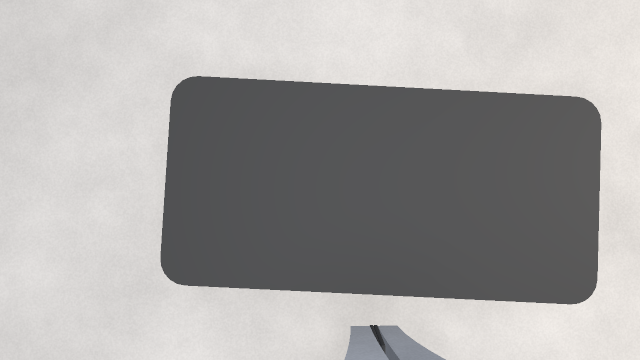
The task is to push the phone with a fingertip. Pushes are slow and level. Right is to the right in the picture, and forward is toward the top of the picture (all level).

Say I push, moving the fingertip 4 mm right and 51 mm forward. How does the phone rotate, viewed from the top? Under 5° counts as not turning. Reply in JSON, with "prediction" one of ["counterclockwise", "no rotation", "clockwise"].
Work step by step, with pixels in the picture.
The push goes from [373, 349] to [382, 205].
In the picture, it goes mostly up.
The center of mass is at [381, 189].
The push's line passes through the center of mass.
Pushing up, through the center of mass, slides it with almost no turn.
Answer: {"prediction": "no rotation"}
